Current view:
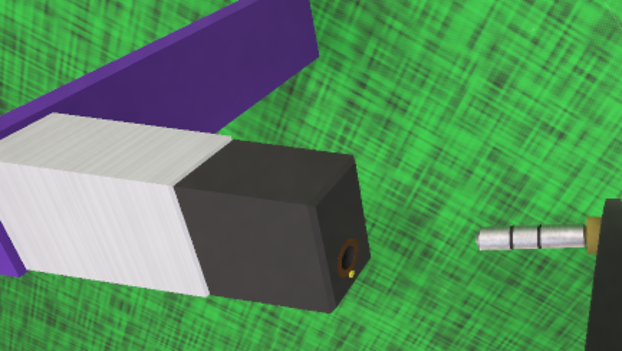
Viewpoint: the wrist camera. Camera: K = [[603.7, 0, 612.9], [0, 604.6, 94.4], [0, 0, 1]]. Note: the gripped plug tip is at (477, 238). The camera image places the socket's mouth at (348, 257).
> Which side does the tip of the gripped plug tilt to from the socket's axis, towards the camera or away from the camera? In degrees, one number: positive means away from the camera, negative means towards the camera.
-4
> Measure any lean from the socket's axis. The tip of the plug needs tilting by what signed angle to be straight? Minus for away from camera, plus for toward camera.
-4°
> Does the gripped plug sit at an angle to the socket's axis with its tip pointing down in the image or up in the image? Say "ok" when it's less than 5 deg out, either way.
down
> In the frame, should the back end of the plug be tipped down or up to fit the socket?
down
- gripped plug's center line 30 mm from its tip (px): (587, 235)
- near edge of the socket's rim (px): (342, 257)
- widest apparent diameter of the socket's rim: 26 px
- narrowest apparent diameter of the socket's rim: 11 px
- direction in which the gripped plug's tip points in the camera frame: [-1.00, 0.02, -0.04]
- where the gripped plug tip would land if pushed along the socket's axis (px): (352, 220)
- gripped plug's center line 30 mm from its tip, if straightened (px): (585, 253)
